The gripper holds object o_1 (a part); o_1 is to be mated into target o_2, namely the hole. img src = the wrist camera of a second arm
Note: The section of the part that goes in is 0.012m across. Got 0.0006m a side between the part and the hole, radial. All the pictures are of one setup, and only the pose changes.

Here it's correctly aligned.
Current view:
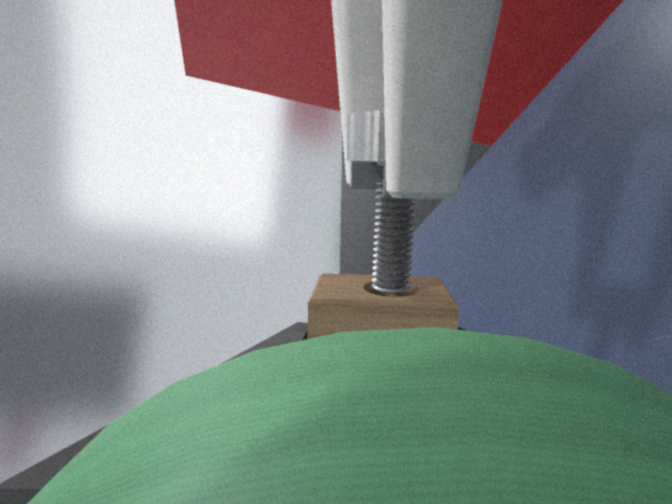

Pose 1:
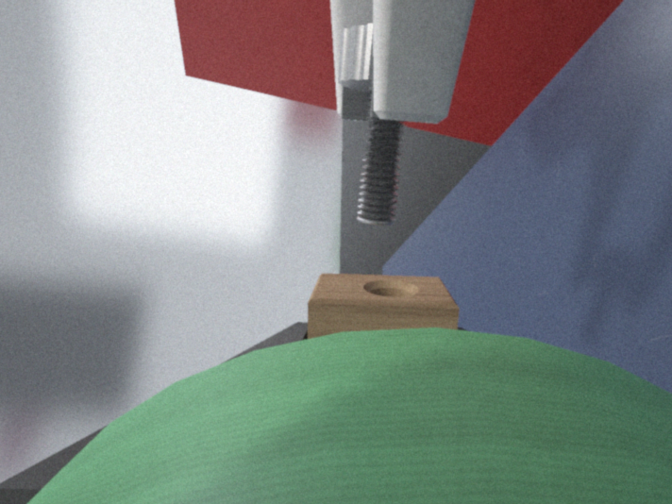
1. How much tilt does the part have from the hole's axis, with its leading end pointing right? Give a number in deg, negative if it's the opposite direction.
-4
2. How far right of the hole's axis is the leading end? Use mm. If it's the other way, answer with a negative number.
-5.7
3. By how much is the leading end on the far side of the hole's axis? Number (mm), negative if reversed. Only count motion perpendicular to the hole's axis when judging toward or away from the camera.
5.4
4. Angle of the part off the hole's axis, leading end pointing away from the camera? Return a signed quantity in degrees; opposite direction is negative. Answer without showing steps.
3
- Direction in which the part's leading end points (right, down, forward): [-0.10, 0.94, 0.34]
